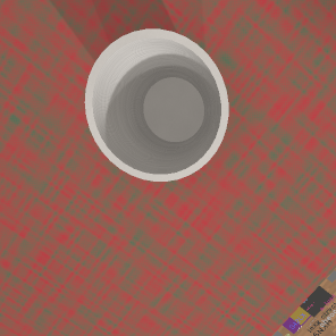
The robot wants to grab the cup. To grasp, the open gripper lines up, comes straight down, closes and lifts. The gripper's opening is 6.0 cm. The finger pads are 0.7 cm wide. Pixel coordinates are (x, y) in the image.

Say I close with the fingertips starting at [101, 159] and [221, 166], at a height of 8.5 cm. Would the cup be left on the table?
Yes
